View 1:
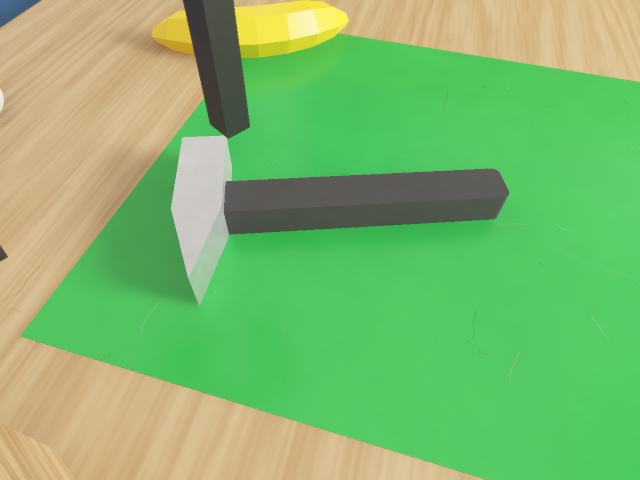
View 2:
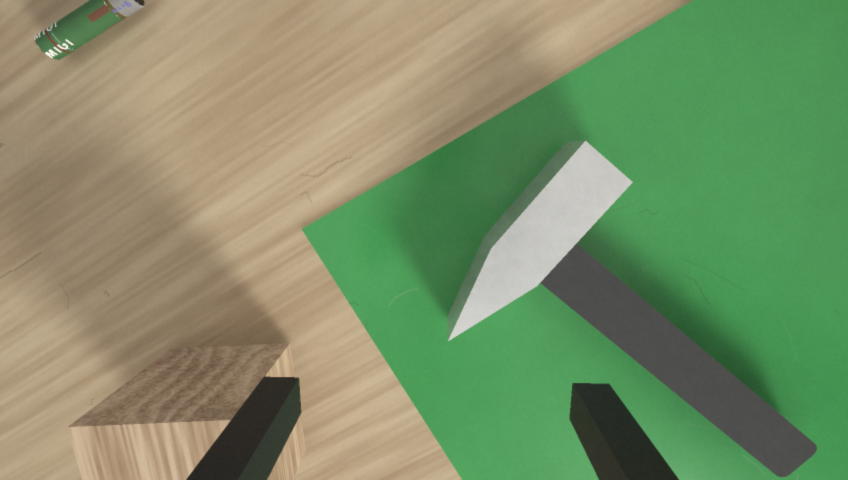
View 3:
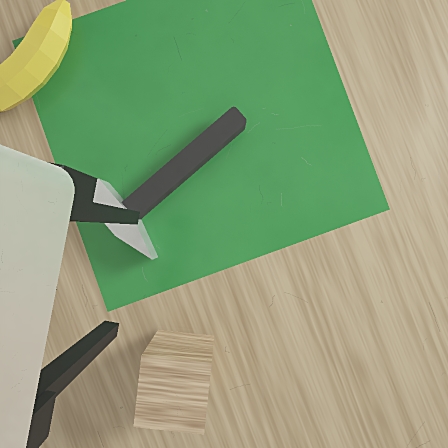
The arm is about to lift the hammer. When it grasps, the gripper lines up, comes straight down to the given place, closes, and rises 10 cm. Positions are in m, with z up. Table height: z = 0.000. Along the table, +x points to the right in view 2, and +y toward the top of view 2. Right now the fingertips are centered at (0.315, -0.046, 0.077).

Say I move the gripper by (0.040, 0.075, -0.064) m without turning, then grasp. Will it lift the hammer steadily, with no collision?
No
